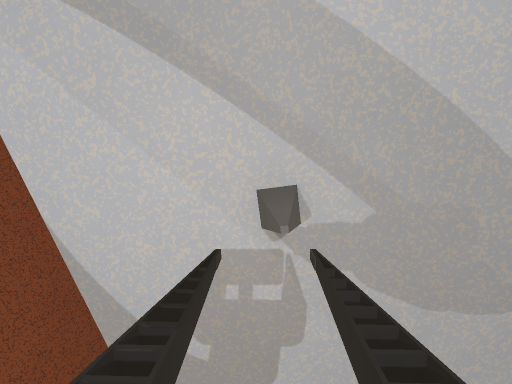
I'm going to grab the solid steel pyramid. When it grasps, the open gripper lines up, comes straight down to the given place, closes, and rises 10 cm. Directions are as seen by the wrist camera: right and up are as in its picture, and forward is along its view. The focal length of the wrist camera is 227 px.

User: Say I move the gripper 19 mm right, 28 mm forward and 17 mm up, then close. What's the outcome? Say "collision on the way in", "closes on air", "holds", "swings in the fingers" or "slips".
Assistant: holds

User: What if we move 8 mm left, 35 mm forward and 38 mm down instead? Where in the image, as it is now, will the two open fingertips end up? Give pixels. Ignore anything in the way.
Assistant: (218, 288) and (290, 288)

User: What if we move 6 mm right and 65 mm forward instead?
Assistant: (238, 235) and (300, 235)

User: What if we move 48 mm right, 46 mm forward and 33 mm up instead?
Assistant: (284, 200) and (352, 200)

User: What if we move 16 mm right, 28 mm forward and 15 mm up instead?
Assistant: (247, 224) and (321, 224)

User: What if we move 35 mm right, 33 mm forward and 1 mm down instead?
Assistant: (270, 244) and (343, 244)

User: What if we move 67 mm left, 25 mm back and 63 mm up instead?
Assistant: (92, 151) and (196, 149)
